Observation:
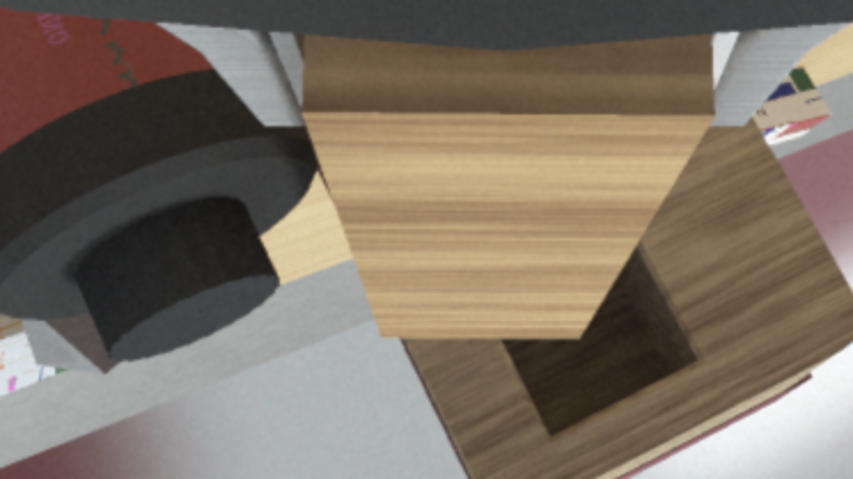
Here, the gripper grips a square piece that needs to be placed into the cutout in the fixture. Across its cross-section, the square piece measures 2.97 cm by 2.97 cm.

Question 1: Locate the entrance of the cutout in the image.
(586,323)
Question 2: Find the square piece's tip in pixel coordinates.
(480,240)
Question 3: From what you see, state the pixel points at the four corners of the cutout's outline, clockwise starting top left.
(474,287), (620,215), (699,360), (550,436)
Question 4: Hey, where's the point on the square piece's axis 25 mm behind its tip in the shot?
(484,204)
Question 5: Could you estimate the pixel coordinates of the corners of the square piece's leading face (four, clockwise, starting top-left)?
(385,145), (576,147), (579,338), (381,337)
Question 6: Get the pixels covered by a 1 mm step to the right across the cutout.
5.6
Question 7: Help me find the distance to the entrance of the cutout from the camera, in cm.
26.9 cm
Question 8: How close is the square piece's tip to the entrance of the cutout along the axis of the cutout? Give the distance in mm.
Unclear from nearly end-on: probably 30 to 58 mm. A side view would help.
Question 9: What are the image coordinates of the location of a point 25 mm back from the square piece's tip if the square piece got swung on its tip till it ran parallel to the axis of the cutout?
(478,200)
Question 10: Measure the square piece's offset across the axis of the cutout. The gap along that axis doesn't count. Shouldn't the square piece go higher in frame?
No
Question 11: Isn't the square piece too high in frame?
Yes
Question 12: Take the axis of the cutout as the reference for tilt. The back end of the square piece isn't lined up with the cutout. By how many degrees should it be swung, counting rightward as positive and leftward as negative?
-2°
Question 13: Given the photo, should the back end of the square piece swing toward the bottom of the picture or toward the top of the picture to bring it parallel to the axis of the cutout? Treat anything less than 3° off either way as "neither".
neither
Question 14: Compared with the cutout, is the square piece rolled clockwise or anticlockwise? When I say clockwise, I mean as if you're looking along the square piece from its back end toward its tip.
clockwise
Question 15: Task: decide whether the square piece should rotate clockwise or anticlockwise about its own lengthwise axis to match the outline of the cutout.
anticlockwise
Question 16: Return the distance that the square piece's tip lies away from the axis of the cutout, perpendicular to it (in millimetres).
19.1 mm
